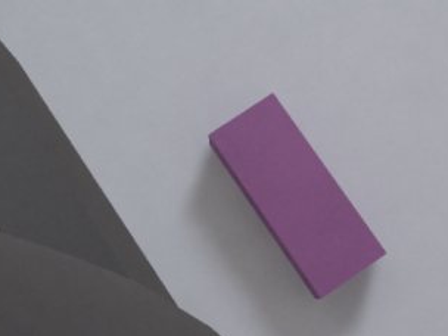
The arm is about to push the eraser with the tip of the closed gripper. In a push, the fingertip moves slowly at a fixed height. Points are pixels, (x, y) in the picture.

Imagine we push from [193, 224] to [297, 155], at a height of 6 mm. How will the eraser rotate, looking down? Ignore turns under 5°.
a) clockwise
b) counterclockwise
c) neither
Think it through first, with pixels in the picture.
In the picture, it goes mostly right.
The center of mass is at [294, 196].
The push's line passes above the center of mass.
Pushing right, above the center of mass, turns it clockwise.
Answer: a
